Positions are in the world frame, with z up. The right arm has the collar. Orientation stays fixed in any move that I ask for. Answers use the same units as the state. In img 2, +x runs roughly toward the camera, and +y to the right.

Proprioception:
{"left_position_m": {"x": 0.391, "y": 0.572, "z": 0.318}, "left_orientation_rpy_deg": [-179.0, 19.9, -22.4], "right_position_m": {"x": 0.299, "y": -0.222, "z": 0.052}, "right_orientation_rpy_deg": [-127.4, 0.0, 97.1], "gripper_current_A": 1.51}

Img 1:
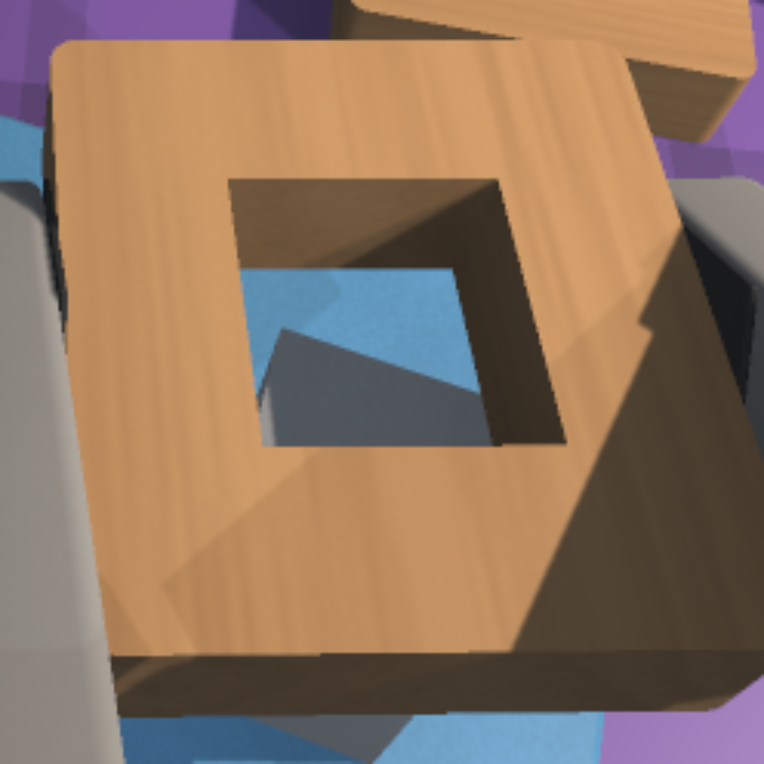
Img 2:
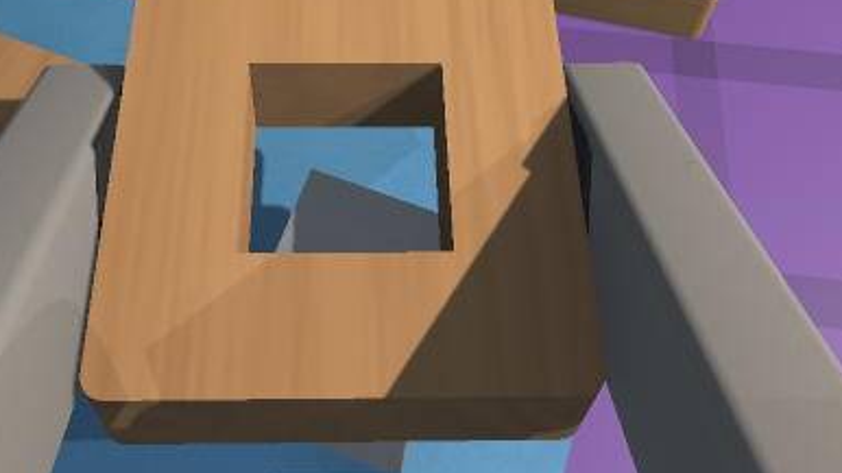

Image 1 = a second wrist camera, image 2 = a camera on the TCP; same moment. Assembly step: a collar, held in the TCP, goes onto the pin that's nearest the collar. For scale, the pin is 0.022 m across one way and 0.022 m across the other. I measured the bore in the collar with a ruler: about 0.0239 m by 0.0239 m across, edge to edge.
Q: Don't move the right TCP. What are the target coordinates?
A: {"x": 0.299, "y": -0.222, "z": 0.052}

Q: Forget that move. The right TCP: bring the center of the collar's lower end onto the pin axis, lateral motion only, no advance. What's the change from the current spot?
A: {"x": 0.006, "y": 0.003, "z": 0.000}
